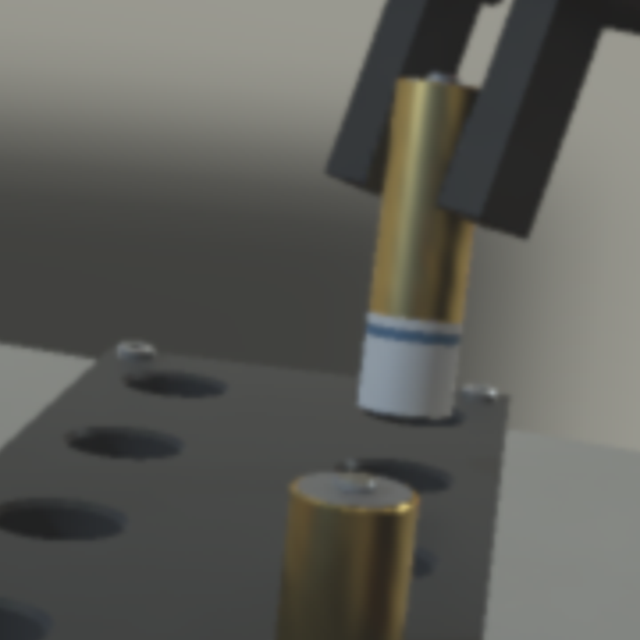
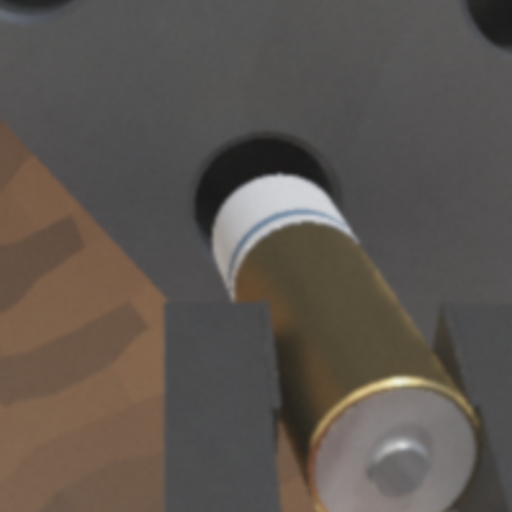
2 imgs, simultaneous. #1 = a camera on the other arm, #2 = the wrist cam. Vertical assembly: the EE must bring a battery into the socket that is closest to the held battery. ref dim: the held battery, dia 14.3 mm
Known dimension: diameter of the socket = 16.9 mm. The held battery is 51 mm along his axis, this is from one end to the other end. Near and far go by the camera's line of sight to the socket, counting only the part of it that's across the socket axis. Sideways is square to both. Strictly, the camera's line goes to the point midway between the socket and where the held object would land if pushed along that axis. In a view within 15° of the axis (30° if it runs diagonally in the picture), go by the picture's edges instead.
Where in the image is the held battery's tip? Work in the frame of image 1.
(404, 411)
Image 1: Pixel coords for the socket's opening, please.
(395, 475)
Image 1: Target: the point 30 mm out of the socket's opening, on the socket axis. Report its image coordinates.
(416, 283)
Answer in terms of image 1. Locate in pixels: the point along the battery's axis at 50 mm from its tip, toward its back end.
(443, 83)
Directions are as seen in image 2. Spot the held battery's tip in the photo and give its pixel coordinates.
(275, 235)
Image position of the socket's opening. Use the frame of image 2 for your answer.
(265, 208)
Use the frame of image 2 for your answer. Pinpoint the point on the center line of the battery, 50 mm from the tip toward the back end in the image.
(396, 463)
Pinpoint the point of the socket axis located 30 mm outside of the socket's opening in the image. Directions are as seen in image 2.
(299, 285)
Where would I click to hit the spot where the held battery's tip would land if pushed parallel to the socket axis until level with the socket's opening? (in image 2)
(266, 213)
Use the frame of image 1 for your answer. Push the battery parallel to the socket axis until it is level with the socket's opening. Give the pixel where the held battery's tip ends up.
(397, 474)
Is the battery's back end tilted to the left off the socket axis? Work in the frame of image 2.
no
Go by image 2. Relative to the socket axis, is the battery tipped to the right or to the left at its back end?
right
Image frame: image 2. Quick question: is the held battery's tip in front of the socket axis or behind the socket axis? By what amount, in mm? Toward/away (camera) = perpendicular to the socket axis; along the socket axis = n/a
behind, 0.6 mm
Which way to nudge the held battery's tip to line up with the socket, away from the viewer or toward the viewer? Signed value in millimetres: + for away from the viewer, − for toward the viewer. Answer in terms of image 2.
-0.6
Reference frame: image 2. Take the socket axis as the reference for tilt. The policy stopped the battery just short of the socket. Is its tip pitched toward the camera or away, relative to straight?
Its tip is pitched toward the camera.
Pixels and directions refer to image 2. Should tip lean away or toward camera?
away
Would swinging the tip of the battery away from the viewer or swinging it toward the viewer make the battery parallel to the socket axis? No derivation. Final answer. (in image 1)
away
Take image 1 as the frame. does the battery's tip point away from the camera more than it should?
no
